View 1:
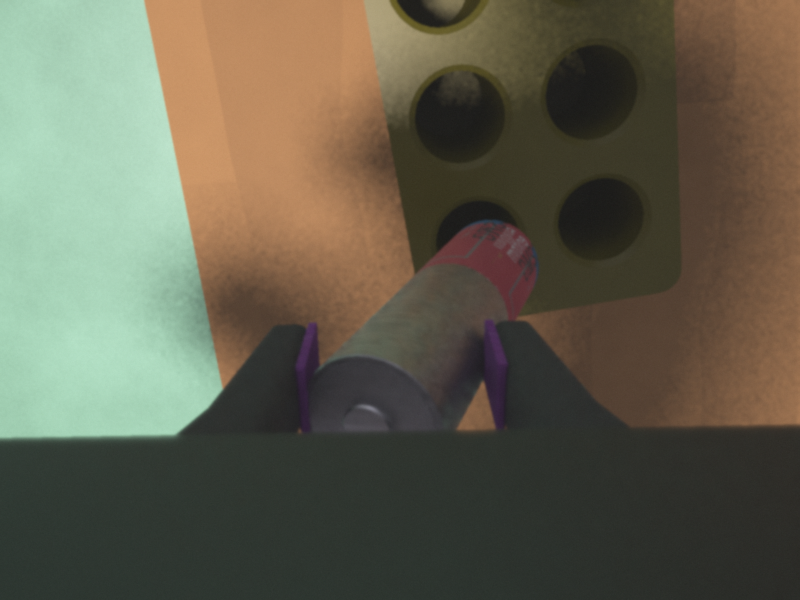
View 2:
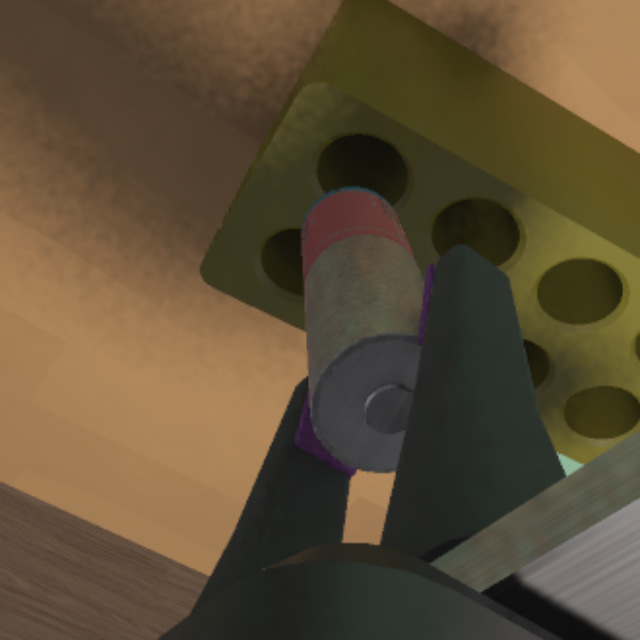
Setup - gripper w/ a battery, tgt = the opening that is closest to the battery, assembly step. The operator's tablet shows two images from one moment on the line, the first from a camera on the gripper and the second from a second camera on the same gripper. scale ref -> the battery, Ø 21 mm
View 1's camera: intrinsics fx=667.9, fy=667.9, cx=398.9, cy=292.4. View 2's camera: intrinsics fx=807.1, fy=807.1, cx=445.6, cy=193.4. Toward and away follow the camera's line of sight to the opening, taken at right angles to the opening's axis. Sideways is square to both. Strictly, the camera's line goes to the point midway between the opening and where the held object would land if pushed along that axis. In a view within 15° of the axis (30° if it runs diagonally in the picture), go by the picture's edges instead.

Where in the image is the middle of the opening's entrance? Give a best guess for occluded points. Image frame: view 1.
(478, 243)
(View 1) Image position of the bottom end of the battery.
(492, 264)
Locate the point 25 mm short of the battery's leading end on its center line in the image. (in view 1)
(461, 304)
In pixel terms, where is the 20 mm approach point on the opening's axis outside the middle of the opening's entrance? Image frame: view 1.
(488, 269)
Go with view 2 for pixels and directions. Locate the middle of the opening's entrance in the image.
(361, 178)
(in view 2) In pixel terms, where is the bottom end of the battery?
(350, 233)
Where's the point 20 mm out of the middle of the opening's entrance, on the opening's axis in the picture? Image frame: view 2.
(348, 227)
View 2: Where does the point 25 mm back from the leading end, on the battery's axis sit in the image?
(361, 277)
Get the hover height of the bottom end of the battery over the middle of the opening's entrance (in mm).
20.3
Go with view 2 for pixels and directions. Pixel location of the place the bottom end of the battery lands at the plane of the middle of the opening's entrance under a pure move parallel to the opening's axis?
(364, 183)
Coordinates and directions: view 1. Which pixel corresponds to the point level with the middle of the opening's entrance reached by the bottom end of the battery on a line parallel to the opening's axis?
(481, 238)
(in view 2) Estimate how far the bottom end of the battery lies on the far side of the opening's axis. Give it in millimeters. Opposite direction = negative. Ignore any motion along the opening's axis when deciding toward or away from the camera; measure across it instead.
1.2
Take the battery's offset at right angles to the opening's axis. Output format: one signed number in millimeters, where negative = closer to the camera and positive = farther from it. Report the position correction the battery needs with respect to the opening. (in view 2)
-1.2
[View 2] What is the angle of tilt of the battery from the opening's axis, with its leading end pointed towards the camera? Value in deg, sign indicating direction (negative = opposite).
-19
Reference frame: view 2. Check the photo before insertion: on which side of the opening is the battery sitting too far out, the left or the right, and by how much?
The right, 0.9 mm
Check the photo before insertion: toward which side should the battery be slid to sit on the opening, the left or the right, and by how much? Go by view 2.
The left, 0.9 mm
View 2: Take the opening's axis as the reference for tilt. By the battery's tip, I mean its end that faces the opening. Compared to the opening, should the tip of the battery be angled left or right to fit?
Right.
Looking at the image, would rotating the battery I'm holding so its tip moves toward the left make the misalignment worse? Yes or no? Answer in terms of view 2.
Yes
